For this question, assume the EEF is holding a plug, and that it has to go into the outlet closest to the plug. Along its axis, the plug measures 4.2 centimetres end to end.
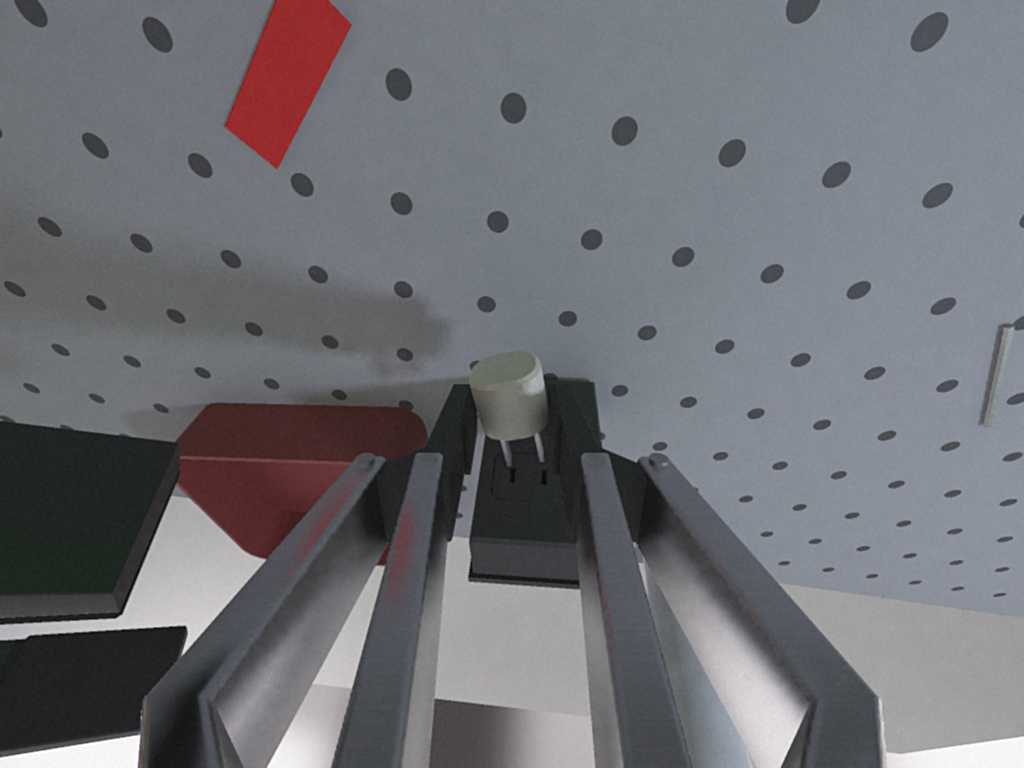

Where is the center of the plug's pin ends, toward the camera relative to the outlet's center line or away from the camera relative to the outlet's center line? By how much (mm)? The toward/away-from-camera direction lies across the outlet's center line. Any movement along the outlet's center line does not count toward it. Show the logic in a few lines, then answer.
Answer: Tip at [525, 459], outlet at [528, 475]
Gap along the axis ≈ 7.9 mm
Pushed straight in, it lands at [525, 471]
Its miss has a component of 4.3 px away from the camera
Scale that way ≈ 2.07 px/mm
Offset = 4.3 / 2.07 = 2.1 mm
So: away, 2.1 mm
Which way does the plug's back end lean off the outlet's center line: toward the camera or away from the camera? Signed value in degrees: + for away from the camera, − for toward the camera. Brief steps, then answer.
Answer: Tip at [525, 459]
30 mm back along its center line: [510, 395]
If it were straight, that would be at [527, 405]
The difference has a component of 11.0 px away from the camera
At about 2.02 px/mm, that's 11.0 / 2.02 = 5.4 mm
Its back end leans asin(5.4 / 30) = 10° that way, so its tip points toward the camera
So: 10
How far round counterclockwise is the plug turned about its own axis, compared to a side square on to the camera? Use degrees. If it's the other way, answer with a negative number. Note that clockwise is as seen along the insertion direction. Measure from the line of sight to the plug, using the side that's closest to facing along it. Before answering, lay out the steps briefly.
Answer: Across its tip, its midline runs from [508, 461] to [543, 456]
Square to the camera, that would run from [508, 463] to [543, 455]
So it's rolled about 8° clockwise
So: -8
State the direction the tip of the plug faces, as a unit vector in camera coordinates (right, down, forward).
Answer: [0.19, 0.84, 0.50]
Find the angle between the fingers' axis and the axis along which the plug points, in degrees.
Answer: 82 degrees
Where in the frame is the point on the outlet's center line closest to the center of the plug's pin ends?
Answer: [528, 463]
